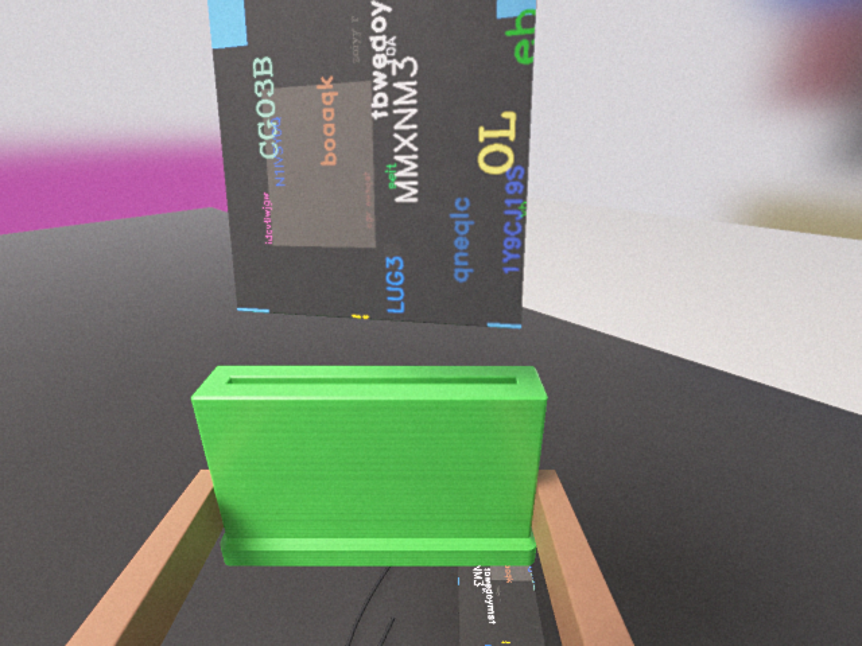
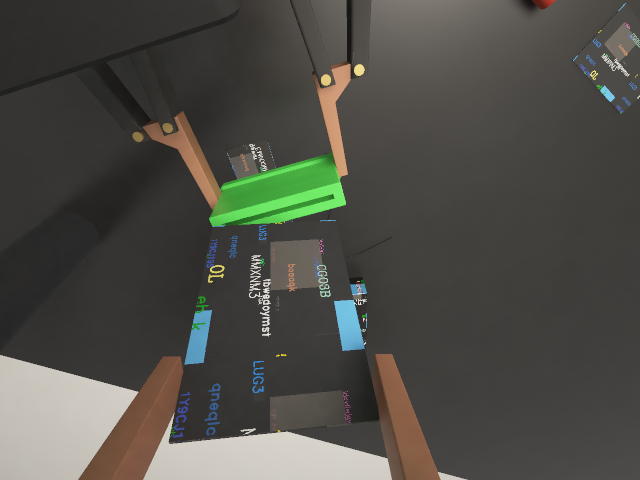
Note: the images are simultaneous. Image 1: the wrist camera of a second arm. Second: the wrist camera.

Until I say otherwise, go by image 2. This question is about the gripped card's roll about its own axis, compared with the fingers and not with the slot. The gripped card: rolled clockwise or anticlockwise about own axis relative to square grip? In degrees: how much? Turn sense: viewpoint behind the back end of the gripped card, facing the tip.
clockwise, 1°
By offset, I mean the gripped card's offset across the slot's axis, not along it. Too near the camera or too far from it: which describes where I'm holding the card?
Too near the camera.
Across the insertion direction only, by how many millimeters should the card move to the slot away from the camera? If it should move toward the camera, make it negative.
+0.8 mm
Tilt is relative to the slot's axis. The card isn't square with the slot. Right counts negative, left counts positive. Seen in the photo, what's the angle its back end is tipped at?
-5°
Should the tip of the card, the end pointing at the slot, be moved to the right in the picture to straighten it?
Yes
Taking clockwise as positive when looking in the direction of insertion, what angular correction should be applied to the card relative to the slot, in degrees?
-15°
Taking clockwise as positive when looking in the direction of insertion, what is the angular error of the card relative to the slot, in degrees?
15°
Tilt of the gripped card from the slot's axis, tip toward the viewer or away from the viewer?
toward
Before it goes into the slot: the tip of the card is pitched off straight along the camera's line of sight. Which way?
Toward the lens
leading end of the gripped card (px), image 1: (368, 318)
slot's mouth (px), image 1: (372, 380)
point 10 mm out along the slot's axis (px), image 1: (369, 333)
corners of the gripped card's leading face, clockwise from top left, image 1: (243, 311), (246, 310), (512, 327), (512, 328)
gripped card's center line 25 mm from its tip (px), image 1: (363, 172)
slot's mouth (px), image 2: (277, 211)
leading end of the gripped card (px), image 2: (275, 223)
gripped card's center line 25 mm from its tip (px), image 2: (275, 263)
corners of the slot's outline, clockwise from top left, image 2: (221, 224), (333, 194), (334, 199), (223, 229)
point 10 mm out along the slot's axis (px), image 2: (276, 221)
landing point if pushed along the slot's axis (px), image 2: (276, 210)
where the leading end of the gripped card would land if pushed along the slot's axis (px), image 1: (372, 382)
